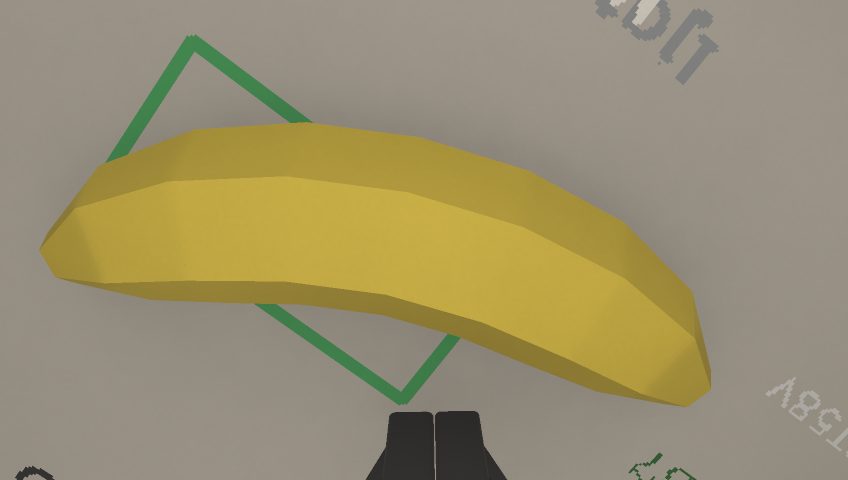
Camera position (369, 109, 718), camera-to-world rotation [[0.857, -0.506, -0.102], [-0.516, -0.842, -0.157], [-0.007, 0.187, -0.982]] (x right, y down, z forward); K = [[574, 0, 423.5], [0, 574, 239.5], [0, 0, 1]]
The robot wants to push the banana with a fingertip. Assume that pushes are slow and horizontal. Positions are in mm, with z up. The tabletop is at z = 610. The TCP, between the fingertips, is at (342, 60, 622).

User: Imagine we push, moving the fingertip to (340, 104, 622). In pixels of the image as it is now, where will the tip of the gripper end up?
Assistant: (293, 241)

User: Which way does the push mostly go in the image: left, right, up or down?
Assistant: up

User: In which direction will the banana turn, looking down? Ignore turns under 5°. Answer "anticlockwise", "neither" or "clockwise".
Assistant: clockwise
